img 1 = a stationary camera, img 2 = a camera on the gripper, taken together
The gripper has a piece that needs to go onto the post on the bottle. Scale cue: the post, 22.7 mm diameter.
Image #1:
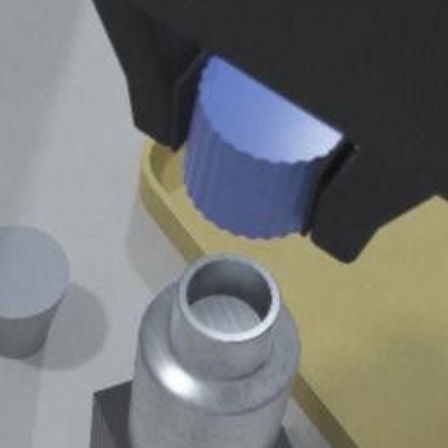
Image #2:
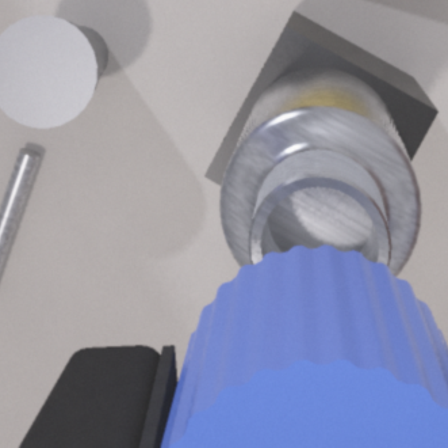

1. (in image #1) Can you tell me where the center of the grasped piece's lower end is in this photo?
(255, 177)
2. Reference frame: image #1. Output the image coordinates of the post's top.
(229, 296)
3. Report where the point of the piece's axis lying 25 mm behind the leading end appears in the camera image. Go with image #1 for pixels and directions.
(277, 98)
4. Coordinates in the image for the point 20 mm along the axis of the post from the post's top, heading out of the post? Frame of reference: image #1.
(239, 246)
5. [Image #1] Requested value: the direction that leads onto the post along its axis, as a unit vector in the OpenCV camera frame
[-0.07, 0.55, 0.83]
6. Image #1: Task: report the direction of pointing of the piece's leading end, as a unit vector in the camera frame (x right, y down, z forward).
[-0.10, 0.54, 0.84]
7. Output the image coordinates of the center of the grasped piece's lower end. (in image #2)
(317, 381)
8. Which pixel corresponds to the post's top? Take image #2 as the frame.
(319, 246)
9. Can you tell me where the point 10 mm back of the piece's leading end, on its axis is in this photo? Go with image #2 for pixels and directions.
(320, 434)
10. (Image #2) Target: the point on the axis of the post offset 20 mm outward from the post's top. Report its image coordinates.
(318, 299)
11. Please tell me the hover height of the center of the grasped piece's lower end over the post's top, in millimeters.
43.3 mm
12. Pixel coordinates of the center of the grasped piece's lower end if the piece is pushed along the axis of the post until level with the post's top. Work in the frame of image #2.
(318, 239)
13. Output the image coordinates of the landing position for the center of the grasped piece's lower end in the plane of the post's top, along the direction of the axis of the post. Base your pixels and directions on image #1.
(231, 292)
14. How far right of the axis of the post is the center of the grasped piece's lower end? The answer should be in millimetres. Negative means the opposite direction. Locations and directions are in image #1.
0.4
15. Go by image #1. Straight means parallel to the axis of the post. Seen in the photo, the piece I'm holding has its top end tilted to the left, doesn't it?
No
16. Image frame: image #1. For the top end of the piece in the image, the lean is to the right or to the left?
right
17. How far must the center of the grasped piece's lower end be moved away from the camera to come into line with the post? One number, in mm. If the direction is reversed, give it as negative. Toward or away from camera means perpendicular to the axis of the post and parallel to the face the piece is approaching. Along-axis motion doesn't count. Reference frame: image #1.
-1.0
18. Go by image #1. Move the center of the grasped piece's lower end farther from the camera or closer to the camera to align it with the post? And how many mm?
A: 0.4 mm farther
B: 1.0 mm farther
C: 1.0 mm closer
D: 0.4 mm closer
C
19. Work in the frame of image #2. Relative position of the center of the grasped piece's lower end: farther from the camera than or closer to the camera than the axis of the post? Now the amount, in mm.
closer, 1.0 mm
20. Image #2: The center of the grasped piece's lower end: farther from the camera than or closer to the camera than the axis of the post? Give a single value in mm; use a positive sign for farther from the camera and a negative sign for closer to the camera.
-1.0
